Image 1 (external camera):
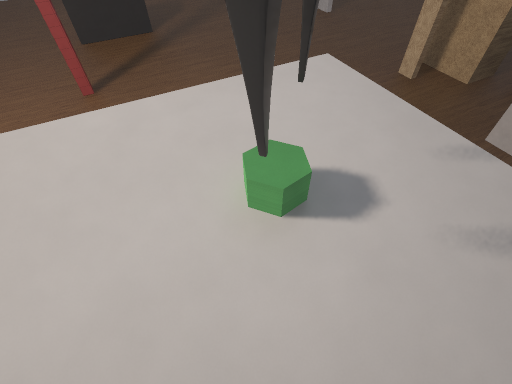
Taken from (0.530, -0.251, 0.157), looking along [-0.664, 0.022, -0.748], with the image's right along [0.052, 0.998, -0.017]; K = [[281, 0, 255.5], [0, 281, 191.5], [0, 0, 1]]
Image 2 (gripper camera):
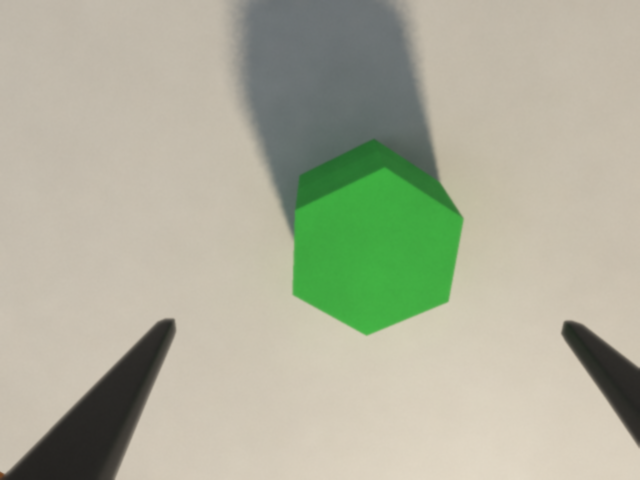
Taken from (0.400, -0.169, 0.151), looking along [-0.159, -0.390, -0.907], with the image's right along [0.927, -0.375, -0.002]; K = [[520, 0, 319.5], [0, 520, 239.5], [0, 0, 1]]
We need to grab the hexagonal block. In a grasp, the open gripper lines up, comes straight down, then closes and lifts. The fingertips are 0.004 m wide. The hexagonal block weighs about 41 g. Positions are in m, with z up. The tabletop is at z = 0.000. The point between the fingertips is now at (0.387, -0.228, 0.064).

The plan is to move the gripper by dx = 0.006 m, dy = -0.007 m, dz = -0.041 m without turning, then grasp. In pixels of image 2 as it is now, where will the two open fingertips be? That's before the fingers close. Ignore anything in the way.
(245, 250) and (527, 252)

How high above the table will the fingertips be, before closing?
0.023 m

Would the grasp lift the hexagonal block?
Yes

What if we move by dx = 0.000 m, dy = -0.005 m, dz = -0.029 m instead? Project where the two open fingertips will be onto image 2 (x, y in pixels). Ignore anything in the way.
(212, 275) and (516, 277)

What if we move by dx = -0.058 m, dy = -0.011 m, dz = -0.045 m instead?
(61, 327) and (315, 329)

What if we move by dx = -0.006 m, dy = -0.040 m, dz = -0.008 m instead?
(243, 442) and (557, 444)

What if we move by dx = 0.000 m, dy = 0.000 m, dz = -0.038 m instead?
(211, 243) and (502, 245)

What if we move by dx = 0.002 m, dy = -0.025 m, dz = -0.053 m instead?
(263, 288) and (511, 289)

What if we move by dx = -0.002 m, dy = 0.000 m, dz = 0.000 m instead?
(167, 328) and (552, 330)

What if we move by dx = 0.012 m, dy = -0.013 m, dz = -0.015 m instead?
(264, 313) and (596, 315)
